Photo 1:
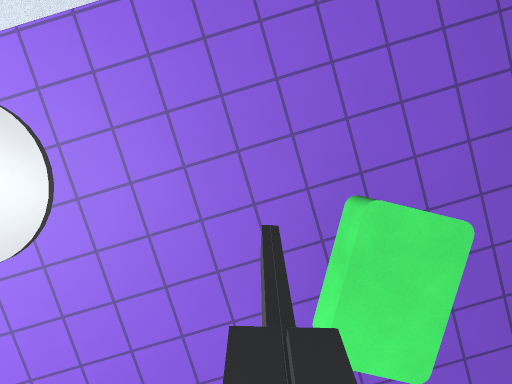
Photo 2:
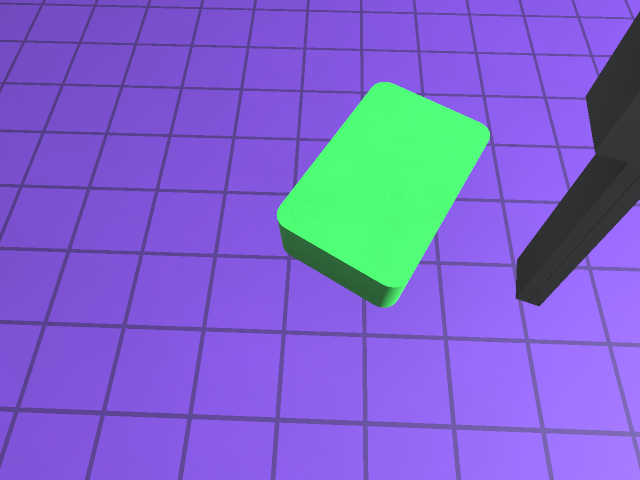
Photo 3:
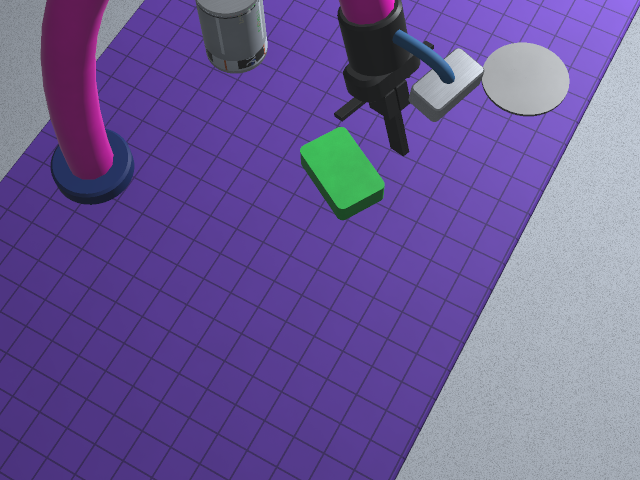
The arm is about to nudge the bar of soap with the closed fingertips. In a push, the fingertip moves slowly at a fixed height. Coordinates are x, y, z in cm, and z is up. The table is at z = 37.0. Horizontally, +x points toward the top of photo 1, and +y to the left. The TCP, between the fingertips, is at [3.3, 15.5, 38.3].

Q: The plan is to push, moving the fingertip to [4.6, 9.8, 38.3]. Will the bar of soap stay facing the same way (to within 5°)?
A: No

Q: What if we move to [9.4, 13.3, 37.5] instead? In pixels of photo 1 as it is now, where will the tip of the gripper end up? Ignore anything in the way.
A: [307, 133]

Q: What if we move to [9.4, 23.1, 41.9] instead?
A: [87, 116]

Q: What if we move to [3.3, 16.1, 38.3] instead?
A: [258, 240]

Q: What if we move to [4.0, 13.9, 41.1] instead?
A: [309, 241]
